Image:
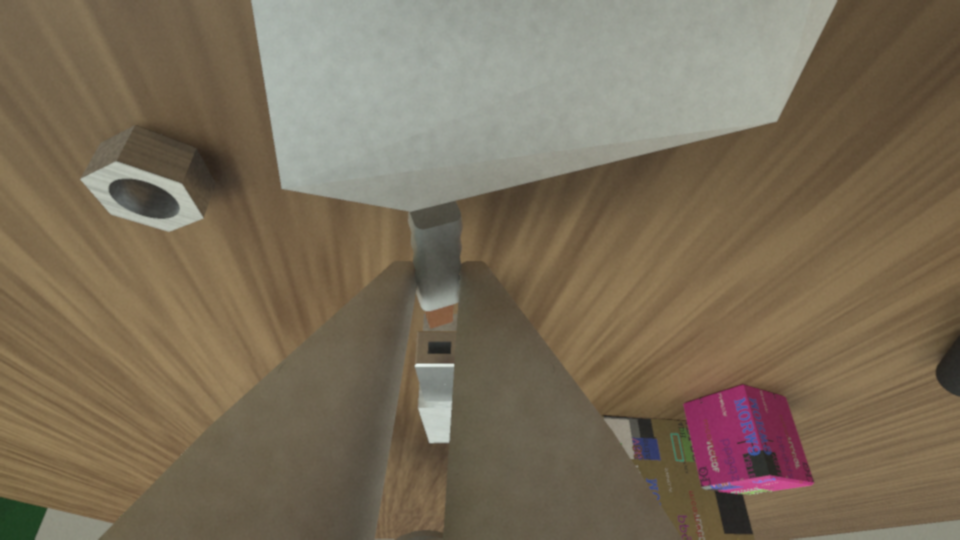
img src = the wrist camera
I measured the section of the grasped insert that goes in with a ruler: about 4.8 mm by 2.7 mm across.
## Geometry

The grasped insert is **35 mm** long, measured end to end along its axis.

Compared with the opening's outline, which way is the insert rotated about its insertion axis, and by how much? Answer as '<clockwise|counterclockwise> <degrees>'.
counterclockwise 20.1

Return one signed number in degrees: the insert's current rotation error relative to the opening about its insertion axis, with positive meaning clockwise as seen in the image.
-20.1

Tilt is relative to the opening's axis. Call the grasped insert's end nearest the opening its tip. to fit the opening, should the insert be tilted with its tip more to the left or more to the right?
right

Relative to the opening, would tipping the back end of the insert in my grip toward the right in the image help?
No

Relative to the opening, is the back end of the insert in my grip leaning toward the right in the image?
Yes

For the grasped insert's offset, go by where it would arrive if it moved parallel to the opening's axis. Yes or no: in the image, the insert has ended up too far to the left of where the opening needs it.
No

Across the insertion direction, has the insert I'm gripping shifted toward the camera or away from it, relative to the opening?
It has shifted away from the camera.

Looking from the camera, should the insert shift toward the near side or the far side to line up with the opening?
Near side

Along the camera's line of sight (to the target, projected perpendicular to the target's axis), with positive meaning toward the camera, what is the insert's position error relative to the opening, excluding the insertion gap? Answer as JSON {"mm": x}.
{"mm": -1}

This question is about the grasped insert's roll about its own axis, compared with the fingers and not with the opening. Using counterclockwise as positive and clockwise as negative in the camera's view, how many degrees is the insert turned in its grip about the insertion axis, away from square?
+20.1°

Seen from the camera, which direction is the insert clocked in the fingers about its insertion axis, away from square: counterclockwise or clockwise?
counterclockwise
